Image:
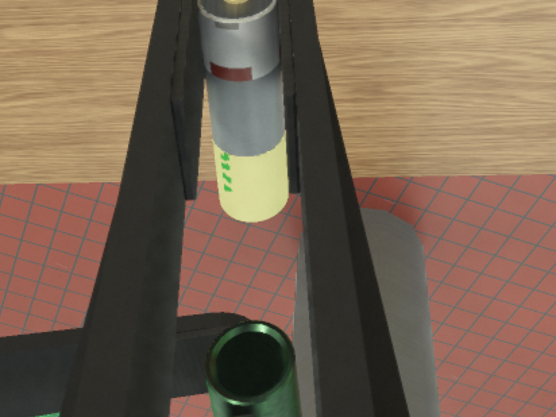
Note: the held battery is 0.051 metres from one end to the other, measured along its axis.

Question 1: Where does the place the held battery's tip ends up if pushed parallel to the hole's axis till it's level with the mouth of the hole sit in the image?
(269, 307)

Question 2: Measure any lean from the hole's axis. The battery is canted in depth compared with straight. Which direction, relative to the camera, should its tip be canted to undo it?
Toward the camera

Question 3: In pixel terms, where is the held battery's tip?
(254, 195)

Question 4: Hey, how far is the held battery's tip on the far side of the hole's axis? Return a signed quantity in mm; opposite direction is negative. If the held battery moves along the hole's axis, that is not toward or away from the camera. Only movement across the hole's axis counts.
12

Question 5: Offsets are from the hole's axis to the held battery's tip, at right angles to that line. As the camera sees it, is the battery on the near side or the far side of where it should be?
the far side

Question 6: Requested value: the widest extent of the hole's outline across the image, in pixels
71 px

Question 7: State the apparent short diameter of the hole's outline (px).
63 px

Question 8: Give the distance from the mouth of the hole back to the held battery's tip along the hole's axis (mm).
35 mm

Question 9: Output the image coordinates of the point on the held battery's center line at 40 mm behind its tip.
(240, 42)

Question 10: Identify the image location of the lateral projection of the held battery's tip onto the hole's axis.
(231, 245)

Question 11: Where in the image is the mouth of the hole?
(249, 359)

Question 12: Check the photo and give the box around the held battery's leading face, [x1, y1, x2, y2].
[219, 169, 288, 223]

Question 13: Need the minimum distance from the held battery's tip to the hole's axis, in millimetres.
13 mm
